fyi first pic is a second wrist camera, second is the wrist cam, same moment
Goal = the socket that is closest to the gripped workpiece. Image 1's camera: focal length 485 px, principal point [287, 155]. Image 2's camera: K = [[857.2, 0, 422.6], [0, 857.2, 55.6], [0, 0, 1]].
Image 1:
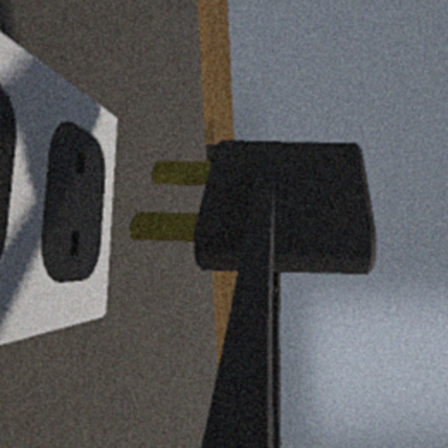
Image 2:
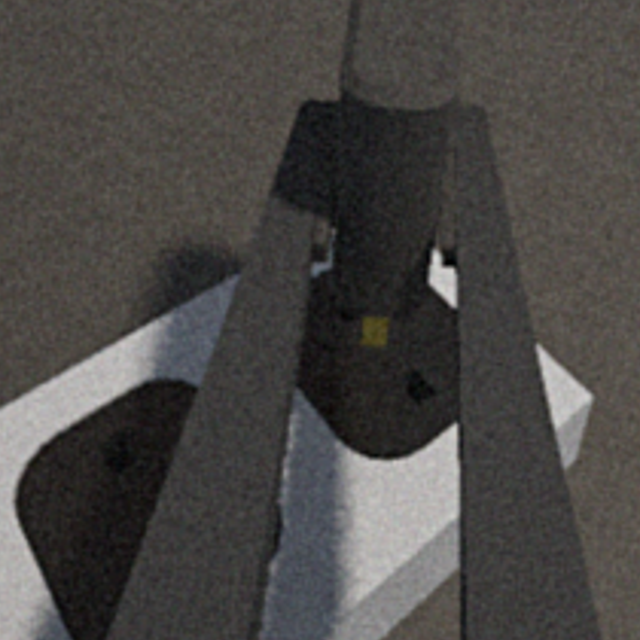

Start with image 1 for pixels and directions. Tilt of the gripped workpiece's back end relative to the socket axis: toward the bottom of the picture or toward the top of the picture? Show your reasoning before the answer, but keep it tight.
Tip at [144, 197]
50 mm back along its center line: [326, 201]
If it were straight, that would be at [326, 192]
The difference has a component of 9.0 px toward the bottom of the picture
At about 3.68 px/mm, that's 9.0 / 3.68 = 2.4 mm
Its back end leans asin(2.4 / 50) = 3° that way, so its tip points toward the top of the picture
Final answer: Down
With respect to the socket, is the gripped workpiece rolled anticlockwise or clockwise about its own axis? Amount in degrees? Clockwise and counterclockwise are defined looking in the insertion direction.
41° clockwise
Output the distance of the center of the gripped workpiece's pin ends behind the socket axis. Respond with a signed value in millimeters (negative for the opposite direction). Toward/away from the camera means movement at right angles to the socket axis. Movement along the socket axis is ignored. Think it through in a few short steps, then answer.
Image 1: tip at [144, 197], socket at [78, 202]
Image 2: tip at [378, 278], socket at [378, 344]
Let g be the gap along the axis, d the offset away from image 1's camera, and s the offset downward in image 1
s ≈ -1.0 mm
In image 1 it looks 16.7 mm out along the axis: 0.9 g + 0.43 d = 16.7
In image 2 it looks -0.2 mm across the axis (right is positive): 0.7 d + 0.72 s = -0.2
Solving: g = 18.2 mm, d = 0.7 mm
Final answer: 0.7
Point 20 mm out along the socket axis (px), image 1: [149, 200]
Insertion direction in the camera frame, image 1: [-1.00, 0.03, 0.04]
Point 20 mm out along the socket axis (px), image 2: [379, 277]
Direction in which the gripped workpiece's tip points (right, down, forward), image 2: [-0.09, 0.79, 0.60]
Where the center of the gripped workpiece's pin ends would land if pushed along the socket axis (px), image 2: [377, 339]
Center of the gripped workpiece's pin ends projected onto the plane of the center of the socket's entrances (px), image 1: [79, 198]
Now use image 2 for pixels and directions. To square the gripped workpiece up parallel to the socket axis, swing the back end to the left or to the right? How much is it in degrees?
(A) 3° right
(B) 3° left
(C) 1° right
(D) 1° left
B
